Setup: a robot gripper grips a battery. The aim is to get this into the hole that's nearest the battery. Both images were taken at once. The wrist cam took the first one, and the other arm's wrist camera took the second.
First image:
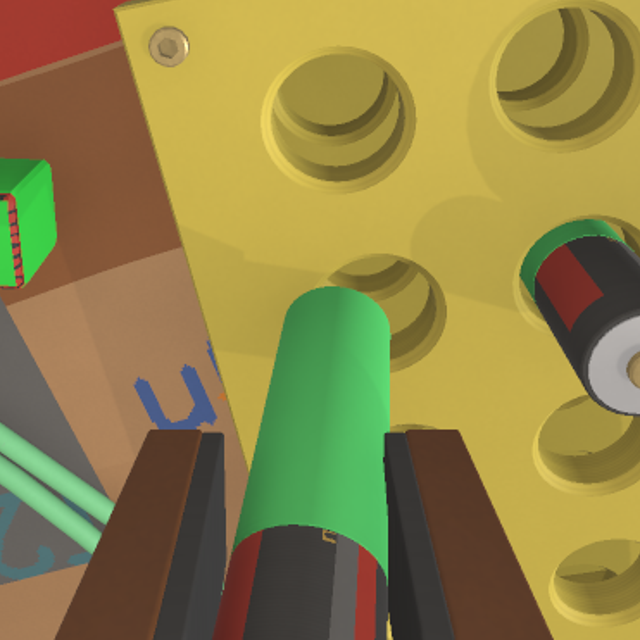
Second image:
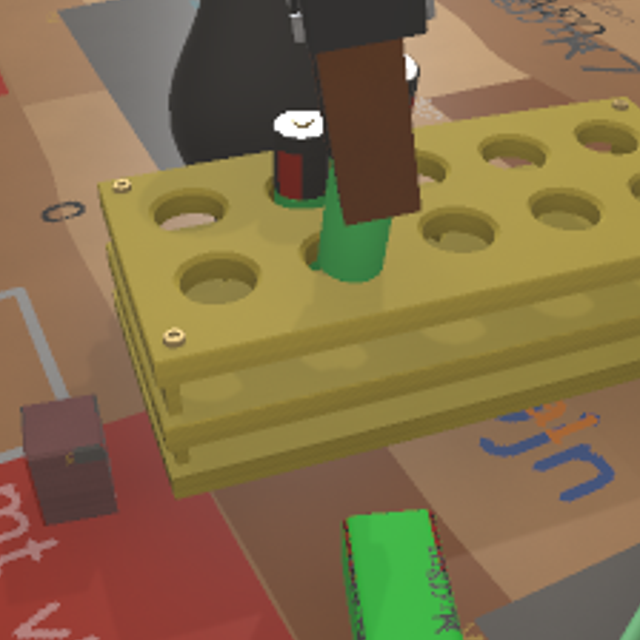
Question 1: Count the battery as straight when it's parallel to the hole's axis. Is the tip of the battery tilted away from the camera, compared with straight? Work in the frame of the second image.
Yes
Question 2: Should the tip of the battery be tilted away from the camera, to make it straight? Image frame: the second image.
No
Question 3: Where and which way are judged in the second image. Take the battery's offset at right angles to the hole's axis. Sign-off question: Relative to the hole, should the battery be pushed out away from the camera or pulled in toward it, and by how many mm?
Out away from the camera, 5.2 mm
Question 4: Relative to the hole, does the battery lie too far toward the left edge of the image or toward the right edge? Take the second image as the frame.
It lies too far toward the right edge.
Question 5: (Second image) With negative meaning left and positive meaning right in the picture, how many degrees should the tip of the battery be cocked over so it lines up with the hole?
6°
